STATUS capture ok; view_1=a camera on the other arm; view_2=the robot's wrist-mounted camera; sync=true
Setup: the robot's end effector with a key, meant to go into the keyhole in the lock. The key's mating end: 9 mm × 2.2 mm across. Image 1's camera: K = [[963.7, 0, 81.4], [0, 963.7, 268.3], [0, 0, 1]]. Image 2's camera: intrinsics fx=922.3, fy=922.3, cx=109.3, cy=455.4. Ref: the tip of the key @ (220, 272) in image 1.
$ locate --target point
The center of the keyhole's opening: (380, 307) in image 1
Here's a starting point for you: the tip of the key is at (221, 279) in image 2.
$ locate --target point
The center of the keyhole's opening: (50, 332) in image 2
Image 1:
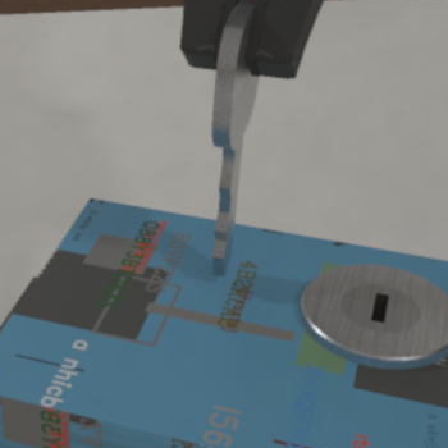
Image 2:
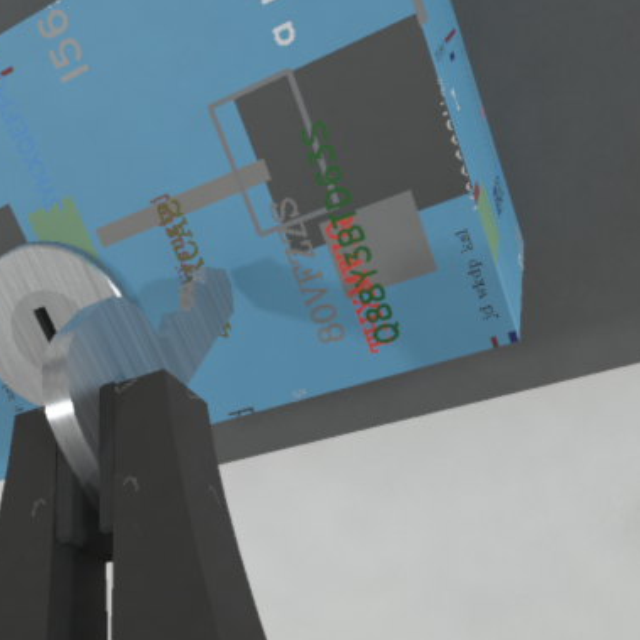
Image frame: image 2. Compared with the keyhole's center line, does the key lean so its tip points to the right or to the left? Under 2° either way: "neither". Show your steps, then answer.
Tip at (221, 279)
50 mm back along its center line: (104, 444)
If it were straight, that would be at (93, 421)
The difference has a component of 10.9 px to the right
At about 8.63 px/mm, that's 10.9 / 8.63 = 1.3 mm
Its rear end leans asin(1.3 / 50) = 1° that way, so its tip points to the left
Answer: neither

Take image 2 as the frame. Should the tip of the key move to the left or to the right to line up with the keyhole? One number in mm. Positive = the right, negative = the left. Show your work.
Tip at (221, 279), keyhole at (50, 332)
Gap along the axis ≈ 0.2 mm
Pushed straight in, it lands at (221, 278)
Its miss has a component of 171.3 px to the right
Scale that way ≈ 5.87 px/mm
Offset = 171.3 / 5.87 = 29.2 mm
Answer: -29.2

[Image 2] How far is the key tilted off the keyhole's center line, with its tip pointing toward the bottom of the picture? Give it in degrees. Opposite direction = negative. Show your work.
Tip at (221, 279)
50 mm back along its center line: (104, 444)
If it were straight, that would be at (93, 421)
The difference has a component of 21.5 px toward the bottom of the picture
At about 8.06 px/mm, that's 21.5 / 8.06 = 2.7 mm
Its rear end leans asin(2.7 / 50) = 3° that way, so its tip points toward the top of the picture
Answer: -3

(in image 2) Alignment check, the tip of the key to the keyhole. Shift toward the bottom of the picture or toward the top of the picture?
down
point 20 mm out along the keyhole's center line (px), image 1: (398, 221)
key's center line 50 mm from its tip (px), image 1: (242, 35)
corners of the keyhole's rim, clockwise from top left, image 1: (376, 292), (389, 295), (384, 323), (370, 320)
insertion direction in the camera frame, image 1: [0.02, 0.81, 0.58]
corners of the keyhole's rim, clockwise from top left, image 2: (32, 310), (44, 305), (68, 354), (56, 359)
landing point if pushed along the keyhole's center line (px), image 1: (220, 273)

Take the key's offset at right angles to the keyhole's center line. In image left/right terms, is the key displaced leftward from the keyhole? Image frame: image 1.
Yes

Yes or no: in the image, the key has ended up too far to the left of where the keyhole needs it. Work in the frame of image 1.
Yes

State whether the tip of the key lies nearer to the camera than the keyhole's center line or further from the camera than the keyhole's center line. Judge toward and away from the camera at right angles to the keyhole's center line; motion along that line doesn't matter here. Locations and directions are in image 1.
further

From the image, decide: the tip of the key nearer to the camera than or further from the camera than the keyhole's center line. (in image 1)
further
